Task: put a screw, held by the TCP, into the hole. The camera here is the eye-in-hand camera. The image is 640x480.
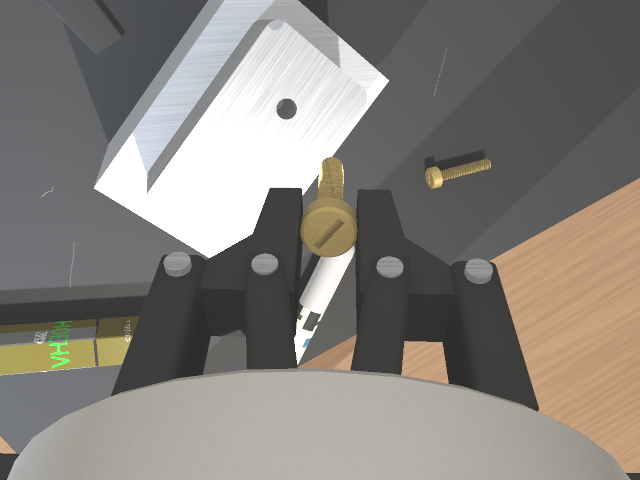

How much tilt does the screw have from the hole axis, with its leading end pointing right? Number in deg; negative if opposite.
16
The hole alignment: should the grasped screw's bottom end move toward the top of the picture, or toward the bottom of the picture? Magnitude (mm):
up, 8.3 mm
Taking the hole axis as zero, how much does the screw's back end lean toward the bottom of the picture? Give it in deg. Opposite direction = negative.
8
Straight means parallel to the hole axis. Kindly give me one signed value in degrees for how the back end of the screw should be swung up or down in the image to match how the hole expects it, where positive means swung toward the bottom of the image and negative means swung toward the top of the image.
-8°
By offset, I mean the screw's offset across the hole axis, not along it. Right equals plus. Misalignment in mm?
1.9 mm
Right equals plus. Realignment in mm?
-1.9 mm
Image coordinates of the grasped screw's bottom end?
(331, 167)
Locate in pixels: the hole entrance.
(286, 109)
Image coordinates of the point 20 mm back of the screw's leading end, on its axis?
(330, 201)
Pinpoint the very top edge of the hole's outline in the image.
(286, 98)
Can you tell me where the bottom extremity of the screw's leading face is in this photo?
(331, 178)
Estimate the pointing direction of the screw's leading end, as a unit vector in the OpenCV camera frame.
[0.03, -0.48, 0.88]
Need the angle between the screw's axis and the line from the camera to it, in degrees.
22°
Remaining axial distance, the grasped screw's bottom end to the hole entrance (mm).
Unclear when looking along the axis: about 32 to 52 mm. A look from the side would settle it.
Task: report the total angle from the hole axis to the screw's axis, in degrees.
18°
